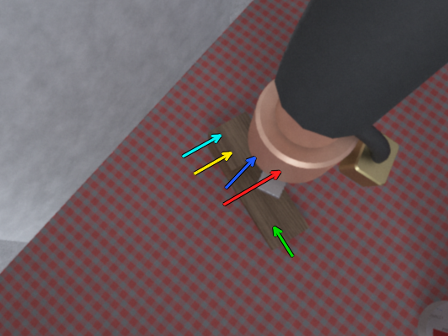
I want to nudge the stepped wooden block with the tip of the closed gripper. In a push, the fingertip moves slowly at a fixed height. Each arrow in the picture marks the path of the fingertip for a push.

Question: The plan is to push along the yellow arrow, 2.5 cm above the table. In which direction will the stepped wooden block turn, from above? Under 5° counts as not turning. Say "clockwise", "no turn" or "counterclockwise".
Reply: clockwise

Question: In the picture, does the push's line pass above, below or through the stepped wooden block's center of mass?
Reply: Above it

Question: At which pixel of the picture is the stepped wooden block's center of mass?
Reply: [246, 166]

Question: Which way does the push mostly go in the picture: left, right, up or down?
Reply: right

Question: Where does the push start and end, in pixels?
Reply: From [194, 173] to [230, 153]
